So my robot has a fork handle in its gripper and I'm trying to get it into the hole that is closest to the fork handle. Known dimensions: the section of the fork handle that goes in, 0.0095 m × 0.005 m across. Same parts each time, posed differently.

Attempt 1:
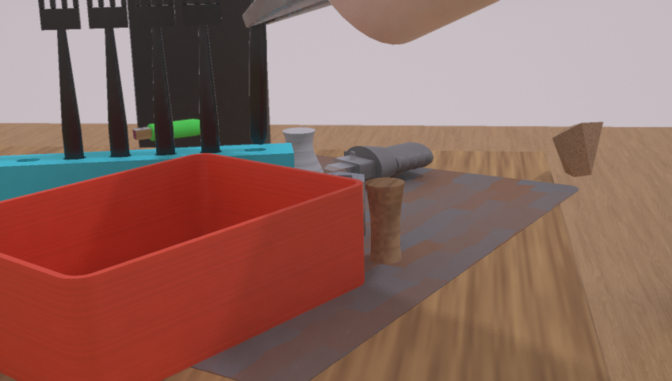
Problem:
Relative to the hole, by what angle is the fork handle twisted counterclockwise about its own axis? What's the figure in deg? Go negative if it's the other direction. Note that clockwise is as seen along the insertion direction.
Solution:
-32.5
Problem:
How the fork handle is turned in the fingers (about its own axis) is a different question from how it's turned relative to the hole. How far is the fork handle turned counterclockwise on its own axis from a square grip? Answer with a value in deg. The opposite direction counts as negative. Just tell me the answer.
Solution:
+14.1
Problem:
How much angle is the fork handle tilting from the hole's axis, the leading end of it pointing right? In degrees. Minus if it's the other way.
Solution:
-2.5
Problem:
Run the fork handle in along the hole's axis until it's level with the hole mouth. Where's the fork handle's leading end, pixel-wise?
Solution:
[258, 149]
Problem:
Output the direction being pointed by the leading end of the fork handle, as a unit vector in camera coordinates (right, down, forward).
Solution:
[-0.02, 0.96, 0.28]
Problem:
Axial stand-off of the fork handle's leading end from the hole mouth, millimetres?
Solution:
3 mm

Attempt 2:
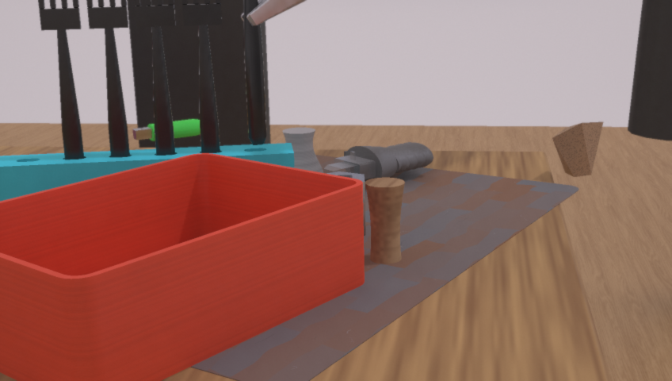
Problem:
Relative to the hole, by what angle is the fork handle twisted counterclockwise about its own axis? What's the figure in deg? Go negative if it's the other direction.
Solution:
+16.1
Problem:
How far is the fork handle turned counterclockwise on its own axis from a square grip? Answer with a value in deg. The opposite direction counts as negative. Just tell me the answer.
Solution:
0.0
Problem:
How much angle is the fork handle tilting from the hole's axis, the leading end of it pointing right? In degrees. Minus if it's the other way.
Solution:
+0.1
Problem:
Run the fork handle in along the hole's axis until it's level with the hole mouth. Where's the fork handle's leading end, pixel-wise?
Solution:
[258, 149]
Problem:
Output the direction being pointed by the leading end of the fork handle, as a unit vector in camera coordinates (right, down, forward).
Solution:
[0.03, 0.98, 0.19]
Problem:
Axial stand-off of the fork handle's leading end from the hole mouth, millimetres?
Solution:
3 mm

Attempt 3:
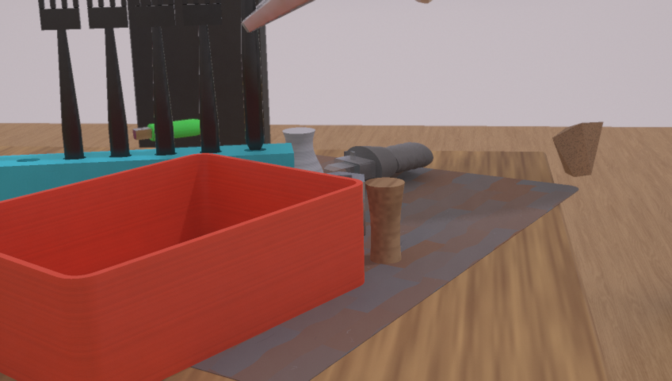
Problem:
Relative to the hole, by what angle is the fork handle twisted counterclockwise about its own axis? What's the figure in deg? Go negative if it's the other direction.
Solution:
0.0
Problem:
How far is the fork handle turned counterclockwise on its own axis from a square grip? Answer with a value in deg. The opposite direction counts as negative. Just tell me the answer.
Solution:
0.0
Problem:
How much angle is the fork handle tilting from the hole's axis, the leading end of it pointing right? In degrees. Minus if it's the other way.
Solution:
0.0
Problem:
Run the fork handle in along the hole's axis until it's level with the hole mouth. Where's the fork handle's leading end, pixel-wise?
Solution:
[255, 149]
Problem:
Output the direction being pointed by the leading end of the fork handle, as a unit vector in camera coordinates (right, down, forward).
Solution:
[0.02, 0.96, 0.26]
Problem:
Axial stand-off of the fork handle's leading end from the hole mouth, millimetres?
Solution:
0 mm

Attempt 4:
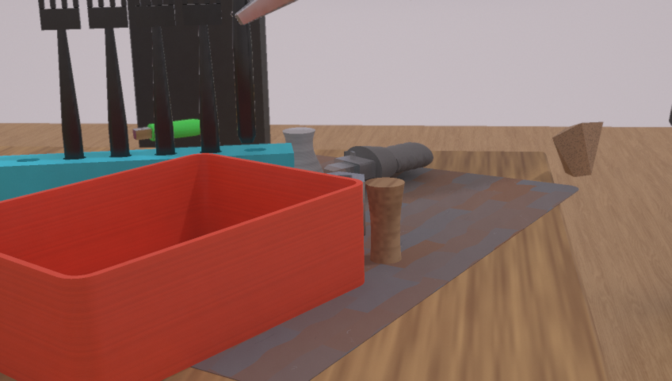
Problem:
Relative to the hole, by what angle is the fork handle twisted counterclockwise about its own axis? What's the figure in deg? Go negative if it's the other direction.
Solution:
+0.7
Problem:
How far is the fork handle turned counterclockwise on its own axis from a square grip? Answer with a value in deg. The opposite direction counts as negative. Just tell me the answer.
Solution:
-9.2
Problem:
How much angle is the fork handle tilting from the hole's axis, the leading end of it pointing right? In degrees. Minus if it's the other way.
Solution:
0.0
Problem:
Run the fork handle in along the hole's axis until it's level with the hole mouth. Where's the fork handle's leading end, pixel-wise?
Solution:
[247, 150]
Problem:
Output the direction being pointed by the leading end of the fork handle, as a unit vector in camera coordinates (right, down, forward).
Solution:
[0.02, 0.96, 0.26]
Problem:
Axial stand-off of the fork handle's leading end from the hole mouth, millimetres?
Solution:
4 mm

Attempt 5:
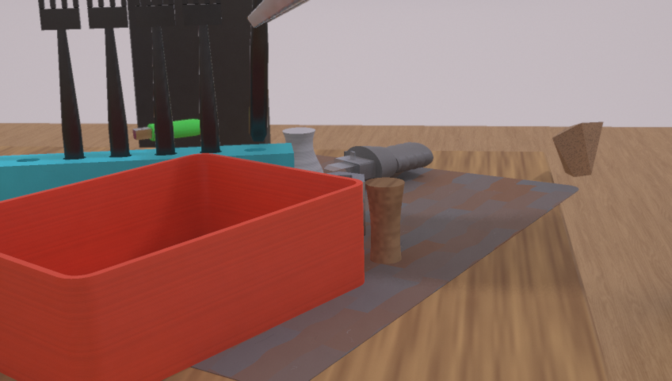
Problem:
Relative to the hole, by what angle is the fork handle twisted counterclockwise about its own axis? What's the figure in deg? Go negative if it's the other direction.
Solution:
-1.3
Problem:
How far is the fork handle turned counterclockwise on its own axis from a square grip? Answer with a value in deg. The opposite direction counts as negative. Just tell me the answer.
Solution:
+17.6
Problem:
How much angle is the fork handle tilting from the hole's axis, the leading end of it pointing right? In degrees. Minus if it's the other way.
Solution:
-3.1
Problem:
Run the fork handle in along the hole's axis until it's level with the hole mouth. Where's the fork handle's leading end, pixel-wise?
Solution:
[258, 144]
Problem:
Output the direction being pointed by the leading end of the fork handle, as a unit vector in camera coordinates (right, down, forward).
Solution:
[-0.04, 0.94, 0.34]
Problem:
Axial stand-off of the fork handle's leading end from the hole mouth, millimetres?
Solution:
2 mm

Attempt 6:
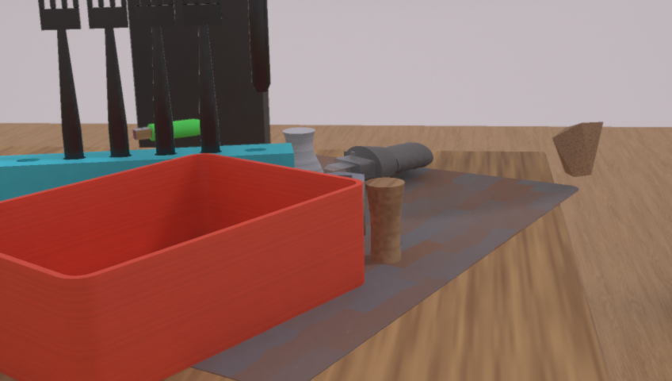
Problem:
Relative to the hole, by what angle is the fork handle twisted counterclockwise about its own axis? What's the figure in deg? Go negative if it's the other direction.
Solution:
0.0
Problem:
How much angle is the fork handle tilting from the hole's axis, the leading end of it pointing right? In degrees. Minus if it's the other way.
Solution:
0.0
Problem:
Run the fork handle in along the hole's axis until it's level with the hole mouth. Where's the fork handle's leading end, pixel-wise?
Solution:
[264, 149]
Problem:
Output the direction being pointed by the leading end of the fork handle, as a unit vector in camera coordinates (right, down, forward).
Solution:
[0.02, 0.96, 0.26]
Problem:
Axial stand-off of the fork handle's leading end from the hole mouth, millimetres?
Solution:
30 mm

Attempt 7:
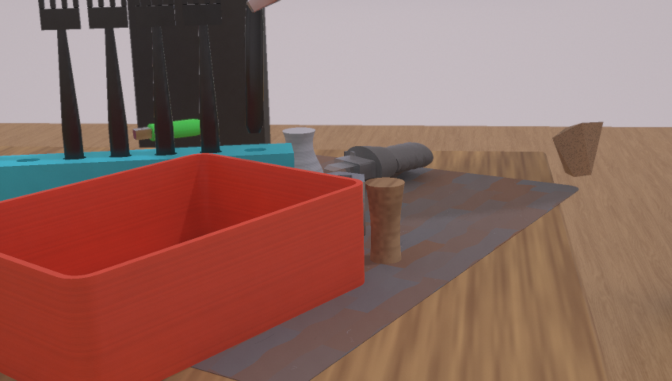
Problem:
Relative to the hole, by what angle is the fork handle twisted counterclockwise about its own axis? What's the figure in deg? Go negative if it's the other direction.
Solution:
+11.0
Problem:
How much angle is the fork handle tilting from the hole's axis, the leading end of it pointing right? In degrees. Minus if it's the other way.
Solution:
-2.7
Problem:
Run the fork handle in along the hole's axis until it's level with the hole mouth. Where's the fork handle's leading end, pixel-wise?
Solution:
[255, 151]
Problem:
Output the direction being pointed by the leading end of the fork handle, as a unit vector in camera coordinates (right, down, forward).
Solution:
[-0.02, 0.98, 0.21]
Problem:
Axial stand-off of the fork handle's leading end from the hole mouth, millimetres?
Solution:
10 mm

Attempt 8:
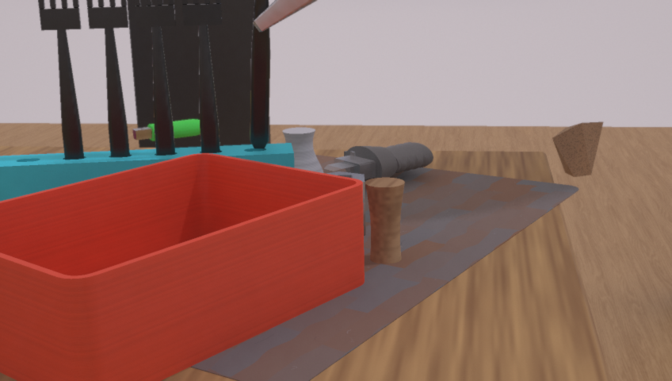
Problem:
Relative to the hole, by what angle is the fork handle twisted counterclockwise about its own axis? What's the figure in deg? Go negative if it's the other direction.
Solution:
0.0
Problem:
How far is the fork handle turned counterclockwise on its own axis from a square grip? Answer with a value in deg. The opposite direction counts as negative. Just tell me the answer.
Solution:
+0.6
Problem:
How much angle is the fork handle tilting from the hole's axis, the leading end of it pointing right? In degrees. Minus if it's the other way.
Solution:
-3.4
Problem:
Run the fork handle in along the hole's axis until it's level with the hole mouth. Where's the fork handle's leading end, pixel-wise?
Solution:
[259, 149]
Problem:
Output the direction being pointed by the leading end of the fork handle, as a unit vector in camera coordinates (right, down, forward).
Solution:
[-0.05, 0.92, 0.38]
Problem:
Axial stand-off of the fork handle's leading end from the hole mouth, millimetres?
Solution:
1 mm
